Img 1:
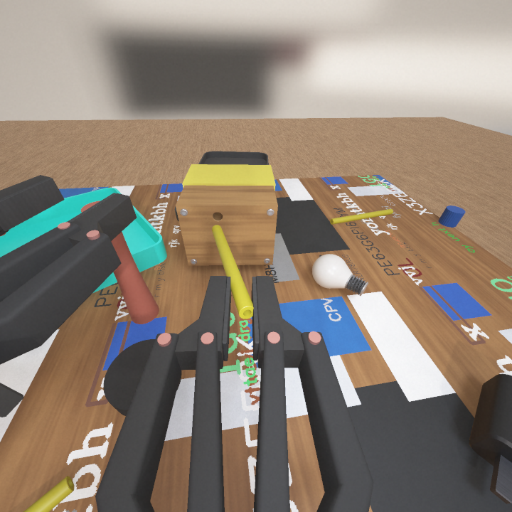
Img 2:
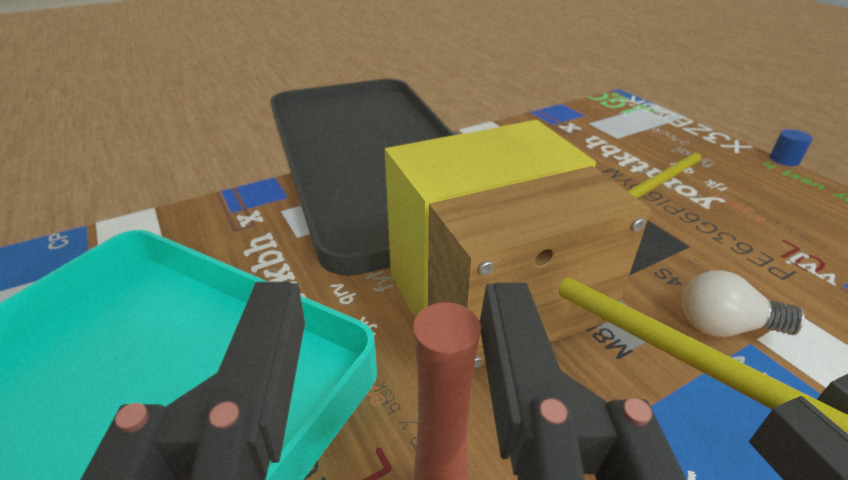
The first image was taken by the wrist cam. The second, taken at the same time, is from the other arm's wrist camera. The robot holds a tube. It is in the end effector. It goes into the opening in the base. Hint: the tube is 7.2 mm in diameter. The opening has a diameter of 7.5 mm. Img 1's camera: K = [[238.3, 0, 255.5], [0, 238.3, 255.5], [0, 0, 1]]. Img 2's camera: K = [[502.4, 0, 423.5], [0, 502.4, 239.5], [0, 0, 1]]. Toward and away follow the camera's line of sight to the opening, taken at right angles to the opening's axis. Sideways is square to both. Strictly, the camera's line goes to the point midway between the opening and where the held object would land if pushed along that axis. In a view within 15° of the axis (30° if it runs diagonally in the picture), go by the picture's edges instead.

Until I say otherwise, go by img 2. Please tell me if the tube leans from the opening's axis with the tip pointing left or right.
Left
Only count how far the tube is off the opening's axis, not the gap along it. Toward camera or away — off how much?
2.2 mm away from the camera.
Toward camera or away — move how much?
2.2 mm toward the camera.
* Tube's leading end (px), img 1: (216, 229)
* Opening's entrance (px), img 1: (217, 216)
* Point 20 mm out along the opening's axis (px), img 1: (215, 231)
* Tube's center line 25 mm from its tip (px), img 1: (222, 244)
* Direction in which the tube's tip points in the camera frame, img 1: [-0.28, -0.48, 0.83]
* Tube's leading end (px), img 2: (565, 287)
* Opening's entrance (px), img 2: (544, 258)
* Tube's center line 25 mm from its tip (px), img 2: (629, 320)
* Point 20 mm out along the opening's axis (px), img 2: (577, 293)
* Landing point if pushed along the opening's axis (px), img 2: (543, 263)
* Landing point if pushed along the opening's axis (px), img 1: (218, 219)
